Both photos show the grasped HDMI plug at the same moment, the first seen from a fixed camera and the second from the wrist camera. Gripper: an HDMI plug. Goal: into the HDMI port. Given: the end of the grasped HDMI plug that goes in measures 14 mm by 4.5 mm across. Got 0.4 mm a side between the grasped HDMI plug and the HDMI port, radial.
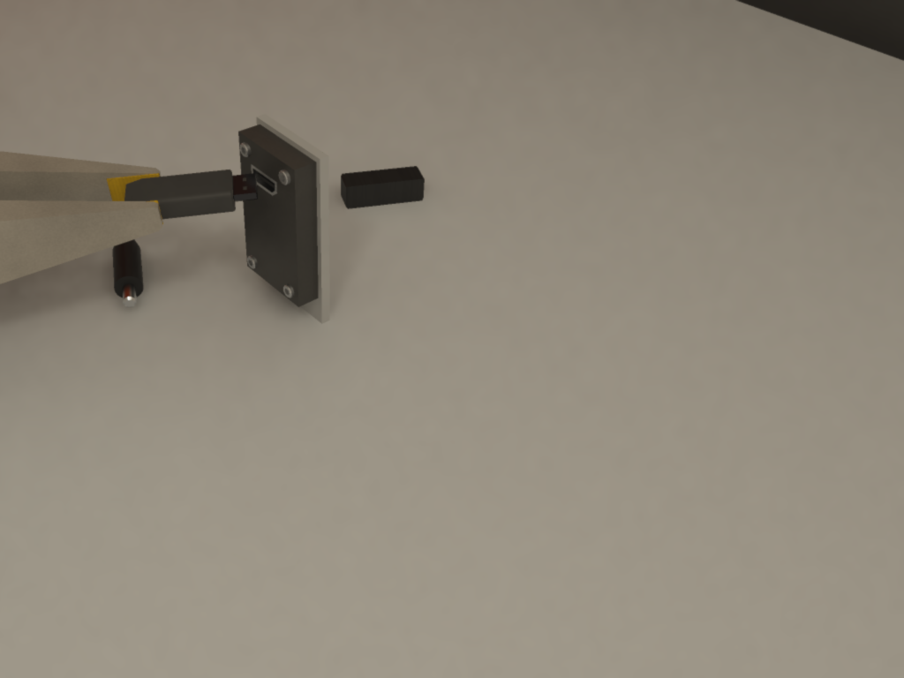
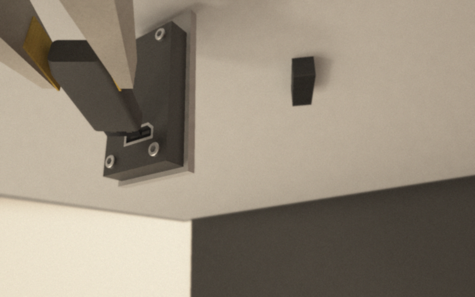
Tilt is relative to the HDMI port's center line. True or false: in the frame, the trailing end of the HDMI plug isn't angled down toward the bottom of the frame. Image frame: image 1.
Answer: True

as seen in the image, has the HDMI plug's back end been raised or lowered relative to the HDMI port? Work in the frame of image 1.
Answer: it's been raised.

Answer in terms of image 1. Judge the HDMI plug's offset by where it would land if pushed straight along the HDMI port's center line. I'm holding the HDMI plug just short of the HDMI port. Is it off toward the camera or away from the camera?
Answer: It's off toward the camera.

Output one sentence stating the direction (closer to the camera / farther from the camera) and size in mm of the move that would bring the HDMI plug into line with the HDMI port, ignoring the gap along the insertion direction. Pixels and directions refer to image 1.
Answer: Move it 2 mm farther from the camera.

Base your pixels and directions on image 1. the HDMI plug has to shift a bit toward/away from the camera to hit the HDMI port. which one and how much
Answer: away, 2 mm

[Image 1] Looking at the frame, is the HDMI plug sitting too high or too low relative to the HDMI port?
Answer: Too low

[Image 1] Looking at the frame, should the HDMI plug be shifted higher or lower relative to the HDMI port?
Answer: Higher

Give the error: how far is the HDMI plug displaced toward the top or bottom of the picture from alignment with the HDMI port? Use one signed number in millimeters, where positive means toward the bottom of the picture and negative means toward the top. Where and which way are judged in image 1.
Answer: +1 mm

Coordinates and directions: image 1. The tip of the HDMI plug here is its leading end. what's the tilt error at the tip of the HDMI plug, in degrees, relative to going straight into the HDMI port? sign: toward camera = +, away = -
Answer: +30.6°

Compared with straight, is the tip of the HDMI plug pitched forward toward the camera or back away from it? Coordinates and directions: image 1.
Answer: The tip is pitched forward toward the camera.

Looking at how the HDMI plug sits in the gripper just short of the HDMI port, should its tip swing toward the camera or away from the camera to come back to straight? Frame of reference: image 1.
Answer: Its tip should swing 30.6° away from the camera.
